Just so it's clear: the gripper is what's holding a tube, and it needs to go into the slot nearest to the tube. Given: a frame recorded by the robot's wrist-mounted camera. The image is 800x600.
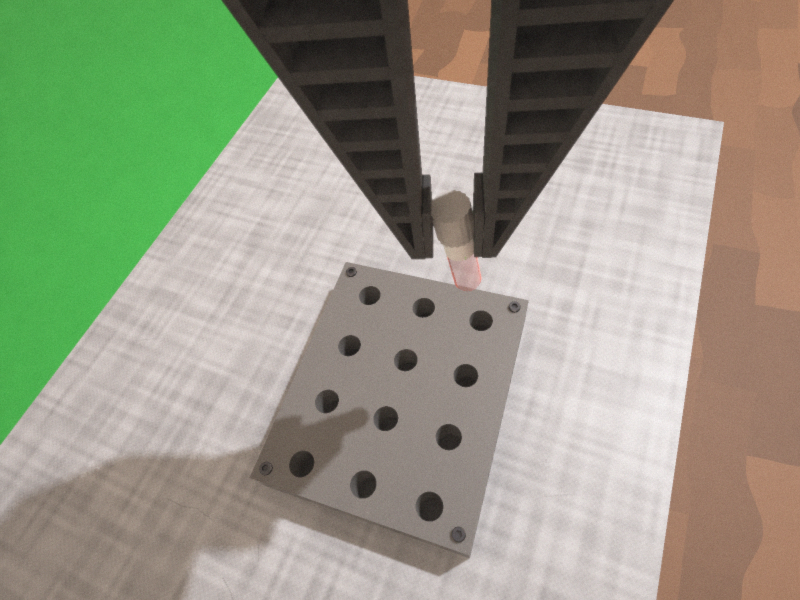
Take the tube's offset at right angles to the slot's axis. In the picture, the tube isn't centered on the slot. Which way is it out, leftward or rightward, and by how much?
Rightward, 2.2 mm
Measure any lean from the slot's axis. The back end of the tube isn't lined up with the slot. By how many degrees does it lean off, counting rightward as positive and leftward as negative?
-6°
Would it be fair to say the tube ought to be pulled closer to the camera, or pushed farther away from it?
pulled
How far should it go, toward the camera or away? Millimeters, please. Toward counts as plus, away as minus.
+3.2 mm
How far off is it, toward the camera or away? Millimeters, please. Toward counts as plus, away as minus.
-3.2 mm
